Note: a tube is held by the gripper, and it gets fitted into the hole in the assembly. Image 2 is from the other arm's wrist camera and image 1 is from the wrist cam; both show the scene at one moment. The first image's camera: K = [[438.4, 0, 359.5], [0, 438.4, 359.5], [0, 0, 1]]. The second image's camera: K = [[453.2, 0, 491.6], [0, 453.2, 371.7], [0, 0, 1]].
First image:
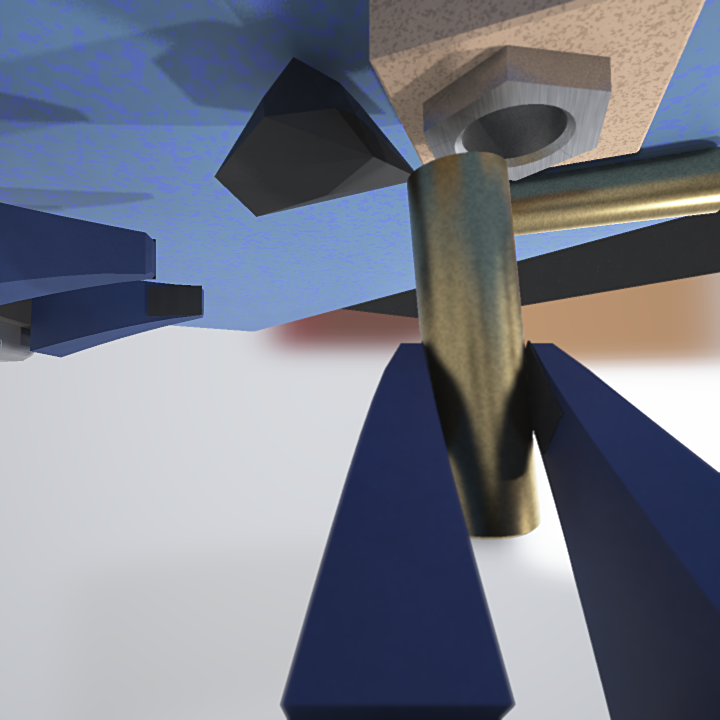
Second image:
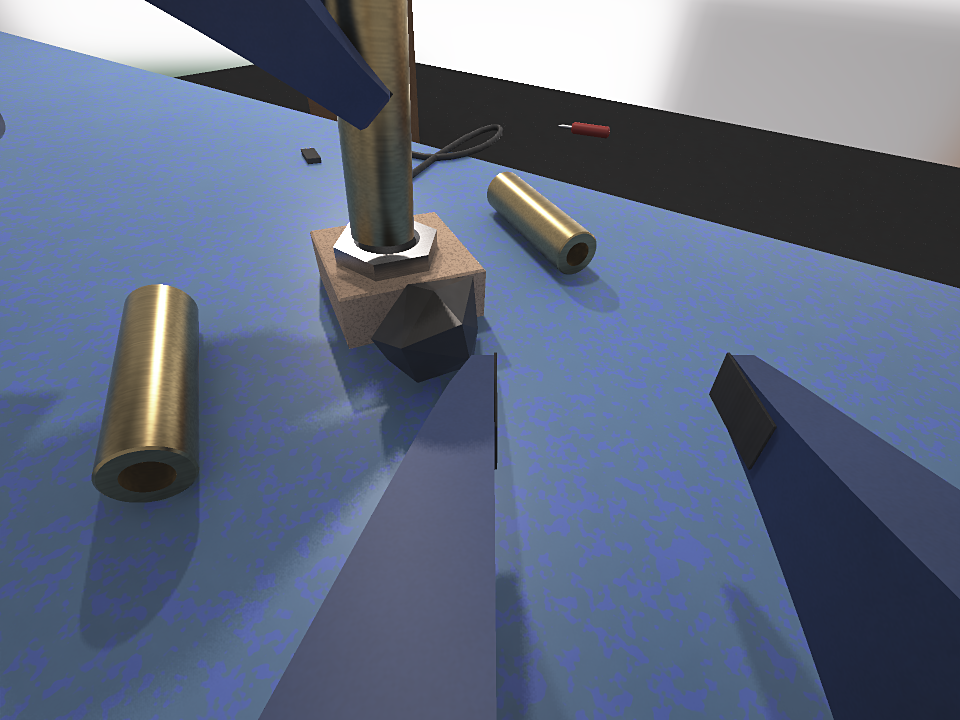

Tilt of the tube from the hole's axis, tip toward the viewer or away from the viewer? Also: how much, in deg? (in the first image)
3 degrees toward

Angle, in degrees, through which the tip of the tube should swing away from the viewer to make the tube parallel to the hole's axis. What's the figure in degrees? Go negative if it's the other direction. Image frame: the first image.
3

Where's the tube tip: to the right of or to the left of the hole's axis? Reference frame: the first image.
left

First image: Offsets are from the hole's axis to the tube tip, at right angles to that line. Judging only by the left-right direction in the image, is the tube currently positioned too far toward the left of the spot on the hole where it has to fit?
Yes
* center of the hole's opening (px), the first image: (512, 140)
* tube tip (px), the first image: (455, 176)
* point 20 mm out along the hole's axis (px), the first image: (514, 209)
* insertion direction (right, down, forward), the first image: [0.00, -1.00, 0.06]
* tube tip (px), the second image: (383, 233)
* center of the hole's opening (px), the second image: (387, 237)
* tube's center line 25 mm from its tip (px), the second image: (378, 176)
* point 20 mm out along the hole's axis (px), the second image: (382, 198)
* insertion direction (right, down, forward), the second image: [-0.05, 0.72, 0.69]
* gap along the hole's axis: 10.3 mm
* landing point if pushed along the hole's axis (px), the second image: (385, 254)
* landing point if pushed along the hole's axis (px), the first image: (455, 141)
